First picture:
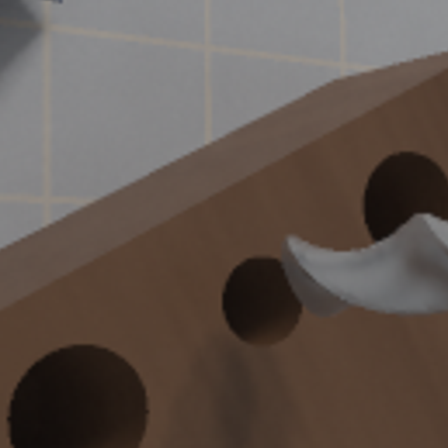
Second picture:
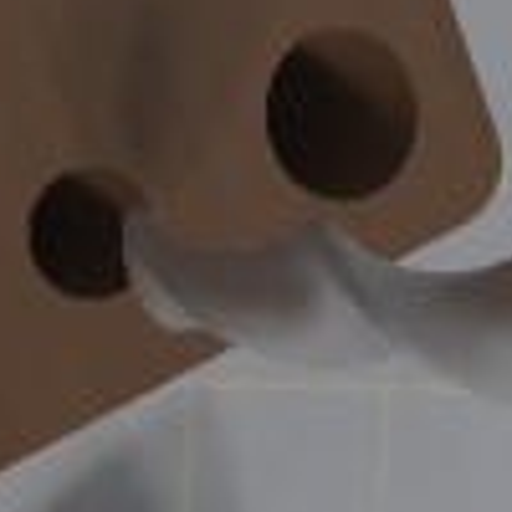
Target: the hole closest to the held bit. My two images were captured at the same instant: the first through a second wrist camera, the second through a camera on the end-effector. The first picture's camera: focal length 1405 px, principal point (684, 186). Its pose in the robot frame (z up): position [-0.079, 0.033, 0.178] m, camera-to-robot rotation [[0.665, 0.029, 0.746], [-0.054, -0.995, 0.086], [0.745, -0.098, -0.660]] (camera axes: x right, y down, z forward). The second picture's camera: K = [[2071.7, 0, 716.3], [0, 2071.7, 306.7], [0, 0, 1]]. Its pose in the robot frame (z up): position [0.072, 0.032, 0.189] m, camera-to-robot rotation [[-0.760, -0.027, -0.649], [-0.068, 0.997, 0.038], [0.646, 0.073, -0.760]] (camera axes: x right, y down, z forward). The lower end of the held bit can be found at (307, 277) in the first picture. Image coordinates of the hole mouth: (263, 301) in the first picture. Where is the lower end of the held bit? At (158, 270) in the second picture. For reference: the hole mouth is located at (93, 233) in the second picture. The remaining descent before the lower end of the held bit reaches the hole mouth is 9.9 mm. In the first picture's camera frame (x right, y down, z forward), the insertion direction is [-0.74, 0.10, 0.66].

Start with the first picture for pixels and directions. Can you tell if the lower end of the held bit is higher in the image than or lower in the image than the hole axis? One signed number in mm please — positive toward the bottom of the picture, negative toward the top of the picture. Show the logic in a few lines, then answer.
Leading end at (307, 277), hole at (263, 301)
Gap along the axis ≈ 9.9 mm
Pushed straight in, it lands at (256, 281)
Its miss has a component of 19.7 px toward the top of the picture
Scale that way ≈ 8.98 px/mm
Offset = 19.7 / 8.98 = 2.2 mm
Answer: -2.2

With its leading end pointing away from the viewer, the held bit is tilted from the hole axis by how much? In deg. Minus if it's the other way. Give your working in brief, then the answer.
Leading end at (307, 277)
20 mm back along its center line: (416, 264)
If it were straight, that would be at (425, 265)
The difference has a component of 8.6 px toward the viewer
At about 8.36 px/mm, that's 8.6 / 8.36 = 1.0 mm
Its back end leans asin(1.0 / 20) = 3° that way, so its leading end points away from the viewer
Answer: 3

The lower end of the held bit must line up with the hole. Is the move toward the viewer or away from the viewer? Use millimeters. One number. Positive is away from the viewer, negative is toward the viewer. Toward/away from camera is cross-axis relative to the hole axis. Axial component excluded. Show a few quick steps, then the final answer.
The first picture: leading end at (307, 277), hole at (263, 301)
The second picture: leading end at (158, 270), hole at (93, 233)
Let g be the gap along the axis, d the offset away from the first picture's camera, and s the offset downward in the first picture
s ≈ -2.2 mm
In the first picture it looks 4.6 mm out along the axis: 0.53 g + 0.85 d + 0.01 s = 4.6
In the second picture it looks 4.7 mm out along the axis: 0.4 g - 0.91 d - 0.1 s = 4.7
Solving: g = 9.7 mm, d = -0.6 mm
Answer: 0.6
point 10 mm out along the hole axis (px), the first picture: (314, 297)
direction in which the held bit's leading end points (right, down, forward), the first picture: [-0.71, 0.11, 0.70]
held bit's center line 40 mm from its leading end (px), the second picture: (496, 317)
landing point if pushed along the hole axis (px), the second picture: (100, 262)

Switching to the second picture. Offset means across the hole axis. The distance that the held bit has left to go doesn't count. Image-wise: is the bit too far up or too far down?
Too far down

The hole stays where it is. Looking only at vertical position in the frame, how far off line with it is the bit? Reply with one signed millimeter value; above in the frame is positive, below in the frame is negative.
-2.1 mm
